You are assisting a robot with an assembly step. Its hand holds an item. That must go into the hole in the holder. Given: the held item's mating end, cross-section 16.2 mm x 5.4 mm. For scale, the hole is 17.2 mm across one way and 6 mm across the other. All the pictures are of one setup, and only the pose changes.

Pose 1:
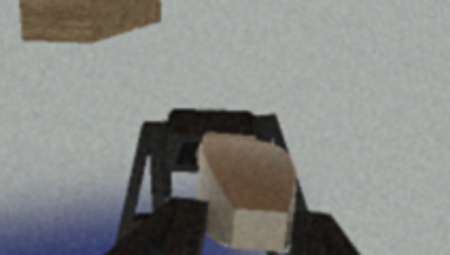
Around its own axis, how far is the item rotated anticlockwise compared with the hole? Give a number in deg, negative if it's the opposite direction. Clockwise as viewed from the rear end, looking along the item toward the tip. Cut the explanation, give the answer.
-4
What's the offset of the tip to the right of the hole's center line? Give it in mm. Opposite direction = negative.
5.0
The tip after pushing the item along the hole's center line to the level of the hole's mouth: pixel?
[228, 141]

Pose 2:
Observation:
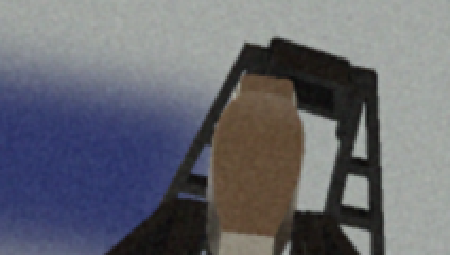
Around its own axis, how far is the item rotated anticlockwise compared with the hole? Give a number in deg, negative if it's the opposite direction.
11
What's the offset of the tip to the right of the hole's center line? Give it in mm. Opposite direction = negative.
-10.3
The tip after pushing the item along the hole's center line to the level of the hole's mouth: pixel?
[266, 82]

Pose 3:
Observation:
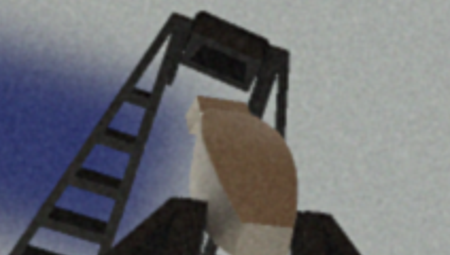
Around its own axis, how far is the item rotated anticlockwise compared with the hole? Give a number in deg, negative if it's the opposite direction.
14
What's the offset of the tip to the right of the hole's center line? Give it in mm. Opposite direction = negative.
2.5
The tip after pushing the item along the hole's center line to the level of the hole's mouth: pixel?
[226, 77]

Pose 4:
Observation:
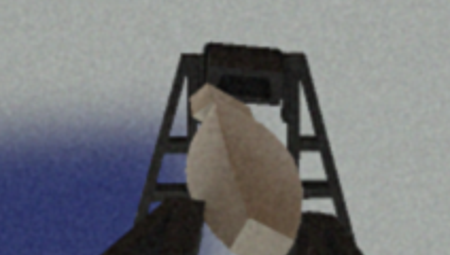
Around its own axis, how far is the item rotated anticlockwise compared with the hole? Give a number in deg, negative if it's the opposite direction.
-25
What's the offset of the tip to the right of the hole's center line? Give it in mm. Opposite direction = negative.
-6.2
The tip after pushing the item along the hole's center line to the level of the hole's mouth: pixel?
[221, 75]

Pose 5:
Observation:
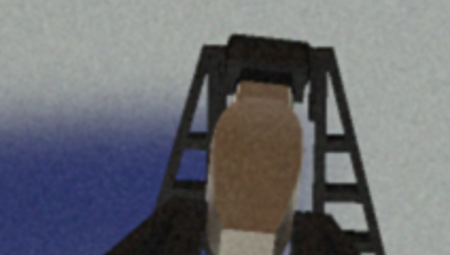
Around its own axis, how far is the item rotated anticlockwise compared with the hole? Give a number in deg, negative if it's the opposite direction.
0
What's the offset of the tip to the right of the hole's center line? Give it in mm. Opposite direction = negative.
0.0
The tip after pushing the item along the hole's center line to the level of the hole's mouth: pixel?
[265, 81]

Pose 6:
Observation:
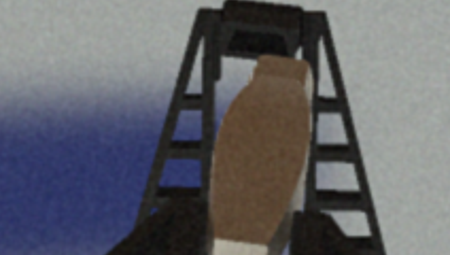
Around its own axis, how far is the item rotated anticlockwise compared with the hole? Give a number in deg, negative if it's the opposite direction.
0
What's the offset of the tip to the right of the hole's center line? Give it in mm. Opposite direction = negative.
7.3
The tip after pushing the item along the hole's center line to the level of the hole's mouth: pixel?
[285, 45]

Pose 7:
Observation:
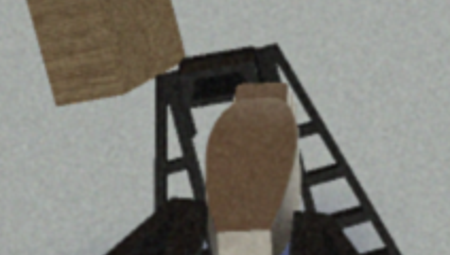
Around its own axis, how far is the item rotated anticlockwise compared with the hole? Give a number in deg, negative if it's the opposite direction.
-7
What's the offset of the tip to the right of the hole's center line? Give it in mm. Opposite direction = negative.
11.6
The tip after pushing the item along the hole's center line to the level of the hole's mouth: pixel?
[261, 75]
